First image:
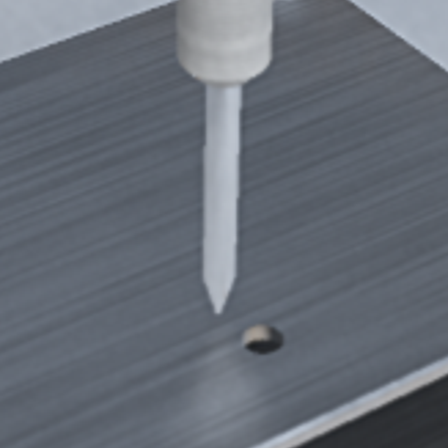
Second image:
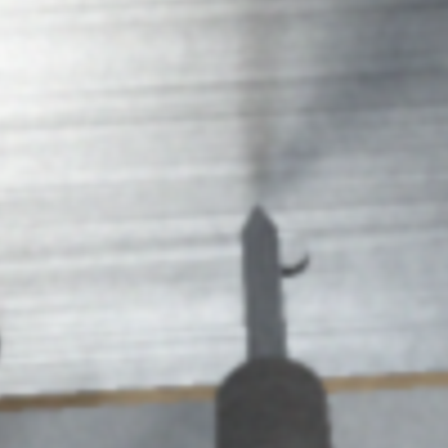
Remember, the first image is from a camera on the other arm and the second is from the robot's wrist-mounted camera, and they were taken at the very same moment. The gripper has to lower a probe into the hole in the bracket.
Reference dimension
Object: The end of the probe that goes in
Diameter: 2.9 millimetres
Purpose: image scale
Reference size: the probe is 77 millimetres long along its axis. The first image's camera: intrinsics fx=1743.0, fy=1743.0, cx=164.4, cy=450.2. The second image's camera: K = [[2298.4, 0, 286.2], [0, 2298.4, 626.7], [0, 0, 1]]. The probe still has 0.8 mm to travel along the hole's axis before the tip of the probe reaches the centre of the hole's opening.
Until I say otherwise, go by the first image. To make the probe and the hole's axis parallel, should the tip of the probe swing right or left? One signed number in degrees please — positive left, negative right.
-1
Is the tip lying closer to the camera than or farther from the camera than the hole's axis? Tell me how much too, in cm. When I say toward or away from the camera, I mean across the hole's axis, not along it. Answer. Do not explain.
farther, 0.3 cm
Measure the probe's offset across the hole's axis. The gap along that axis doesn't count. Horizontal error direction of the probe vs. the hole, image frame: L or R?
L
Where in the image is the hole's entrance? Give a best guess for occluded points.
(263, 339)
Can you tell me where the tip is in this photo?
(218, 312)
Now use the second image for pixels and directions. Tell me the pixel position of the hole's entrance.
(284, 255)
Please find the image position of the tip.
(257, 206)
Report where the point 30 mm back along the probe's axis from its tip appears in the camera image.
(272, 419)
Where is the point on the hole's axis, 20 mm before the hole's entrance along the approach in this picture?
(288, 393)
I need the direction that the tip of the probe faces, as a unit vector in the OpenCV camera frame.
[-0.04, -0.63, 0.78]
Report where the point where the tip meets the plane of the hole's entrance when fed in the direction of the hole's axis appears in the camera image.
(257, 201)
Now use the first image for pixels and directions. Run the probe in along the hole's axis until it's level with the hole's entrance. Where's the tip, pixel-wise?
(218, 318)
